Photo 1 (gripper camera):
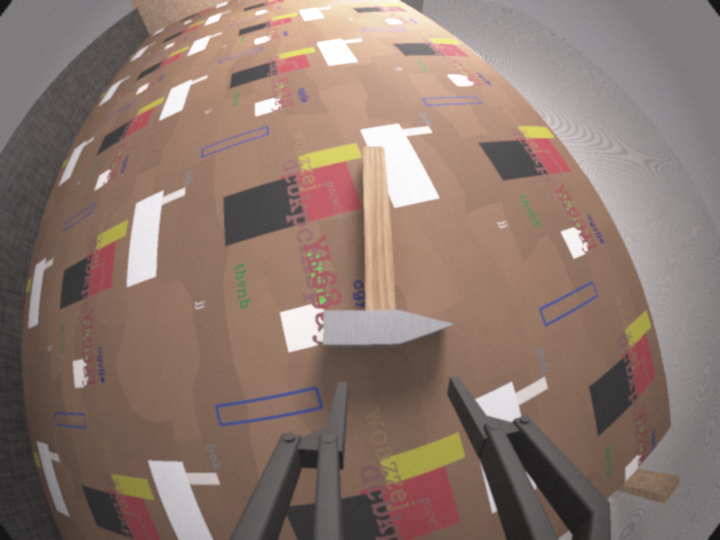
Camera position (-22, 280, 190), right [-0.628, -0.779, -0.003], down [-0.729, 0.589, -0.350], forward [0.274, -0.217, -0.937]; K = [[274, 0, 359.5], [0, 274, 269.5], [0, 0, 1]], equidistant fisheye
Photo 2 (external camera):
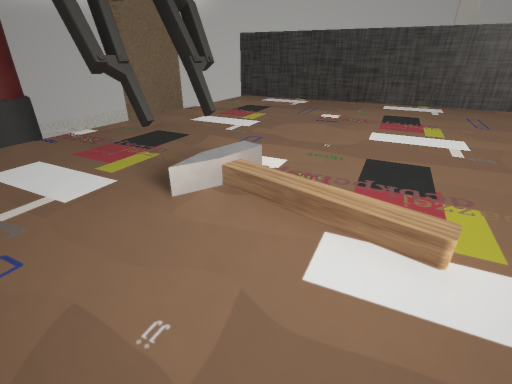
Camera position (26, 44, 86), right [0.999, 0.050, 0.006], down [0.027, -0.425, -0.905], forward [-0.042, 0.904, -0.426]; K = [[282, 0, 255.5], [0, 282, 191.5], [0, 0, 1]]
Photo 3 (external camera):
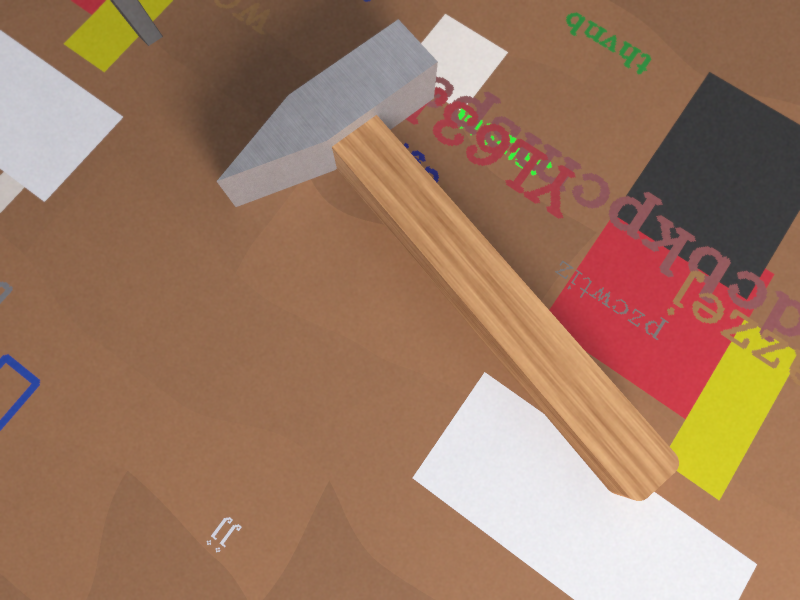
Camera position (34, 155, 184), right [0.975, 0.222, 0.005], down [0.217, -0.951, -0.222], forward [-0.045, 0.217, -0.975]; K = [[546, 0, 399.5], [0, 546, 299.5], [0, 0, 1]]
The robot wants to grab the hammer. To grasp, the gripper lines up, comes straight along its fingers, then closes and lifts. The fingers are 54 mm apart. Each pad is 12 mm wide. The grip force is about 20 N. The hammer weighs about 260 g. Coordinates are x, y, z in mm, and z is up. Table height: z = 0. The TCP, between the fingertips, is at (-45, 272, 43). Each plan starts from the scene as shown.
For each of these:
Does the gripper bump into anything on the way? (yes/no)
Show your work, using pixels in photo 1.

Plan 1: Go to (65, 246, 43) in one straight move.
Path of the gripper's tip: (399, 389) to (315, 219)
Height above the table: 43 mm to 43 mm
Nothing is in the way.
Answer: no

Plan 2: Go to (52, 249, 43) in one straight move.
Path of the gripper's tip: (399, 389) to (323, 235)
Height above the table: 43 mm to 43 mm
Nothing is in the way.
Answer: no

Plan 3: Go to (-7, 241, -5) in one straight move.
Path of the gripper's tip: (399, 389) to (388, 317)
Height above the table: 43 mm to -5 mm
After 34 mm, a finger hits the hammer at (349, 344).
Answer: yes

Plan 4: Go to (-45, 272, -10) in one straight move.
Path of the gripper's tip: (399, 389) to (389, 384)
Height above the table: 43 mm to -10 mm
After 42 mm, a finger hits the table at (343, 393).
Answer: yes

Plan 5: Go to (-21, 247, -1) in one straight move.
Path of the gripper's tip: (399, 389) to (395, 336)
Height above the table: 43 mm to -1 mm
After 37 mm, a finger hits the hammer at (353, 344).
Answer: yes
